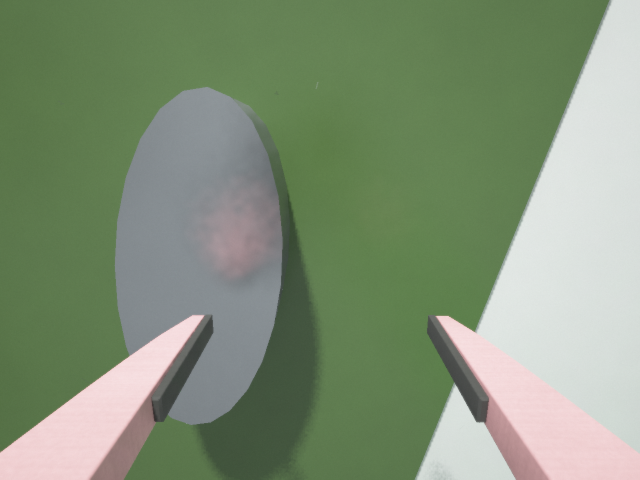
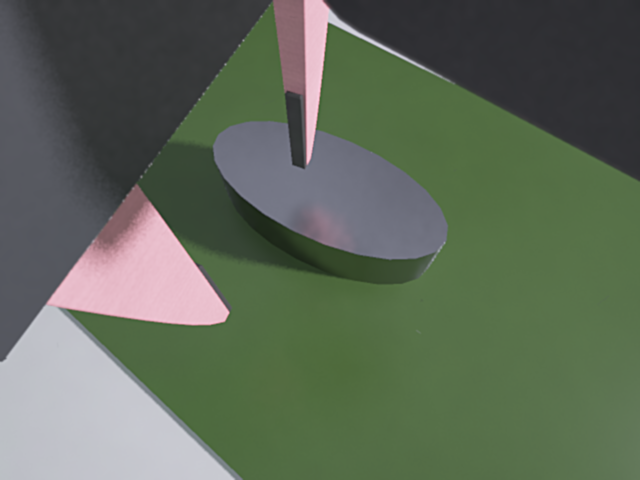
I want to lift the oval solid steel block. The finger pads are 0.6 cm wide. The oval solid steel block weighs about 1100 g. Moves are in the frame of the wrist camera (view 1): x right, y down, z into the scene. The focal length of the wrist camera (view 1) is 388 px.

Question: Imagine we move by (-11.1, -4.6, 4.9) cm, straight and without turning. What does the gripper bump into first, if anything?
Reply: The oval solid steel block

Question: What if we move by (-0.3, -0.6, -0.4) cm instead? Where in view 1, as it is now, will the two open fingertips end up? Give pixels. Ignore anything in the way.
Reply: (198, 303) and (421, 303)

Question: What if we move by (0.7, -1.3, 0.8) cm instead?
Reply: (242, 273) and (442, 273)

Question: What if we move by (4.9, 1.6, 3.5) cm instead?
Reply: (373, 346) and (534, 347)

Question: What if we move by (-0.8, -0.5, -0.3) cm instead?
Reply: (182, 305) and (401, 306)

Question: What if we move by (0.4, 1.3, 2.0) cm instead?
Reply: (241, 350) and (421, 350)

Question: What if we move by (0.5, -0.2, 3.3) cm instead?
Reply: (251, 299) and (415, 299)
